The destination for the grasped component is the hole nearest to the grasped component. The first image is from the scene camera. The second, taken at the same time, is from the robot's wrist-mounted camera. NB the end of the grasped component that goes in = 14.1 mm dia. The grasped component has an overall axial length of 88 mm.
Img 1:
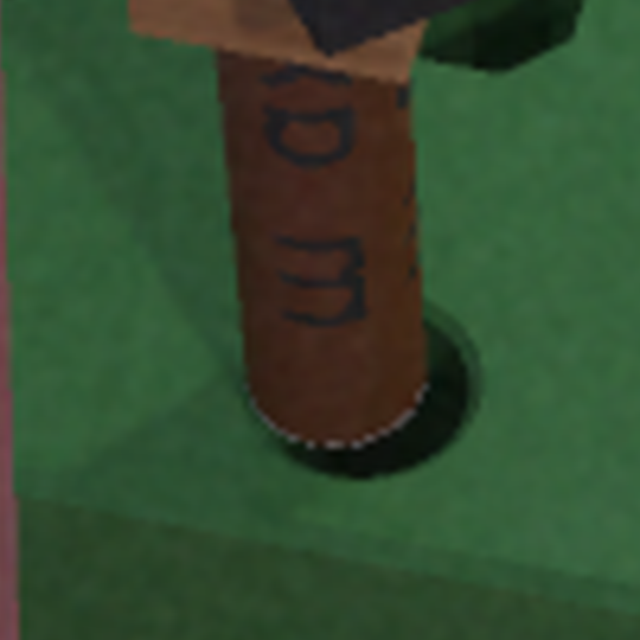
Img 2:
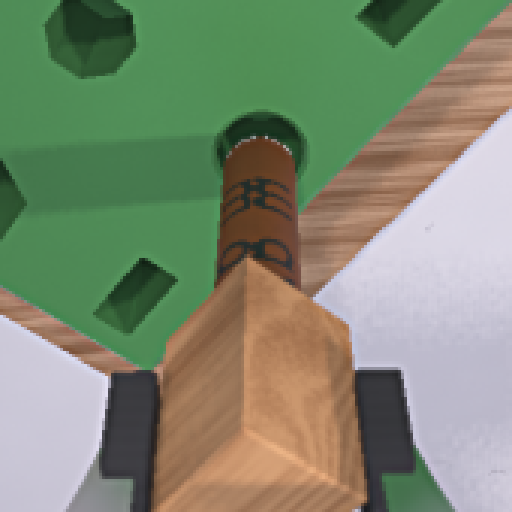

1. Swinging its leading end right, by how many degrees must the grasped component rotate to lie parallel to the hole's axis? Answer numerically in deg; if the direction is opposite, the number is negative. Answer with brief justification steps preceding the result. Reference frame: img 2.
Leading end at (259, 170)
50 mm back along its center line: (257, 324)
If it were straight, that would be at (260, 323)
The difference has a component of 3.2 px left
At about 6.55 px/mm, that's 3.2 / 6.55 = 0.5 mm
Its back end leans asin(0.5 / 50) = 1° that way, so its leading end points right
So: -1
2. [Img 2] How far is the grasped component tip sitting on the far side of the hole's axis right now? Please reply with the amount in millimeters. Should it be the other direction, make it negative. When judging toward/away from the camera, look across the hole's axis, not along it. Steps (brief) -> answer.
Img 2: leading end at (259, 170), hole at (260, 155)
Img 1: leading end at (336, 373), hole at (362, 382)
Let g be the gap along the axis, d the offset away from img 2's camera, and s the offset to the right in img 2
s ≈ -0.2 mm
In img 2 it looks 2.9 mm out along the axis: 0.45 g + 0.89 d = 2.9
In img 1 it looks 0.9 mm out along the axis: 0.57 g - 0.31 d - 0.76 s = 0.9
Solving: g = 2.4 mm, d = 2.0 mm
So: 2.0
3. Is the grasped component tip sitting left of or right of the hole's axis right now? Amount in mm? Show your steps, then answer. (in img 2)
Leading end at (259, 170), hole at (260, 155)
Gap along the axis ≈ 2.4 mm
Pushed straight in, it lands at (259, 164)
Its miss has a component of 1.0 px left
Scale that way ≈ 5.1 px/mm
Offset = 1.0 / 5.1 = 0.2 mm
So: Left, 0.2 mm
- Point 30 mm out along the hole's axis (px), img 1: (349, 155)
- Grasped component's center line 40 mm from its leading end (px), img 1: (312, 58)
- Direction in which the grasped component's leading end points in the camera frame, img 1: [-0.07, 0.57, 0.82]
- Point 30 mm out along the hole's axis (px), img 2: (260, 234)
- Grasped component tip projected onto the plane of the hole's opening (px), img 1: (337, 390)
